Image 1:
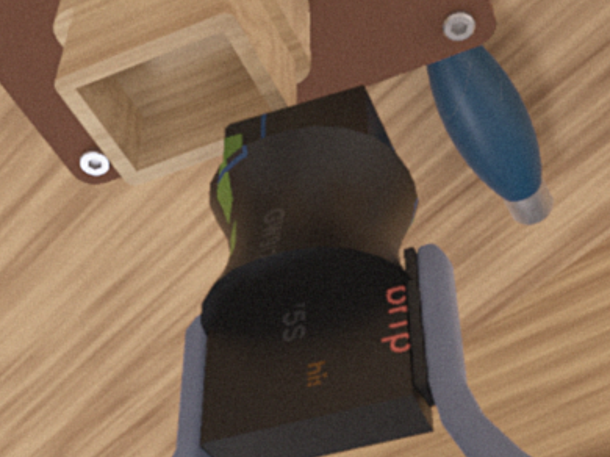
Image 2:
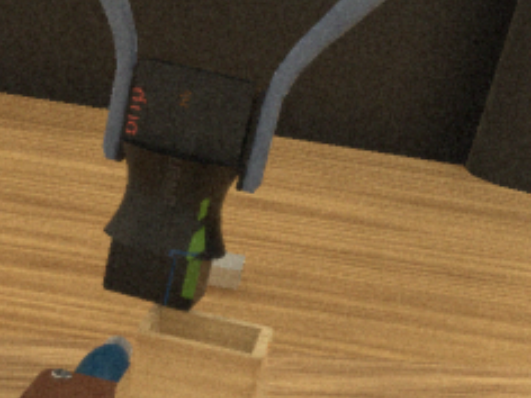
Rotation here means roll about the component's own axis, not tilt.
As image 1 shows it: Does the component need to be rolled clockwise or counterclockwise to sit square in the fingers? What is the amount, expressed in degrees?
4.0° counterclockwise
